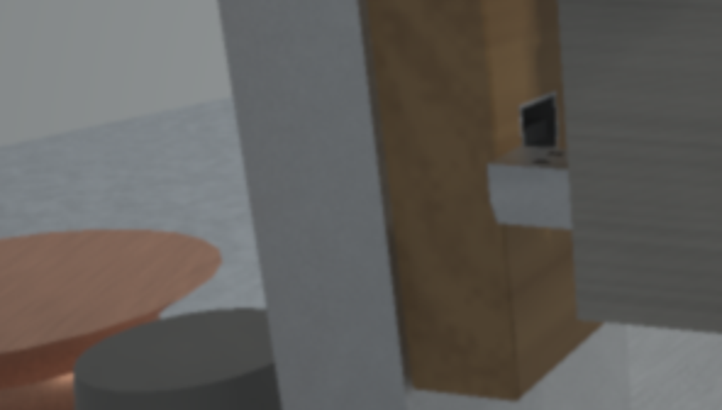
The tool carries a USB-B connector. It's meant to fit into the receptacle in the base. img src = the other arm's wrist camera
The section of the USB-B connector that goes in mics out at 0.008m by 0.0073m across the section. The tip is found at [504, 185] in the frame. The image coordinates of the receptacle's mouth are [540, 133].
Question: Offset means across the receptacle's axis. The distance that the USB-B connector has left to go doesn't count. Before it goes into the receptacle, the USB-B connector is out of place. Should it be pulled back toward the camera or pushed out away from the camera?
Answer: Pushed out
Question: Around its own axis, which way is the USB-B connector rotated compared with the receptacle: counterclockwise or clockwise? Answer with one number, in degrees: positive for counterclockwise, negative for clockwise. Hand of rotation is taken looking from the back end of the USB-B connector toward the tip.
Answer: 1
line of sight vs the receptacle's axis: 63°
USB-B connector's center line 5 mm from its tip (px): [545, 188]
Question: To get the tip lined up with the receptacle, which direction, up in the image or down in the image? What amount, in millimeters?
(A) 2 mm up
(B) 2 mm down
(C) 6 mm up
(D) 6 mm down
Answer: C
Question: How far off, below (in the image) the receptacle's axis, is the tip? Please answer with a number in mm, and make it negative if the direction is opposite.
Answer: 6
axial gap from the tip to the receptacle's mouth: 0 mm
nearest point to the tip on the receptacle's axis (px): [542, 133]
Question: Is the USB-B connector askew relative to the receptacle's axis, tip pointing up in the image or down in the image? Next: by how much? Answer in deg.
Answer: 0°
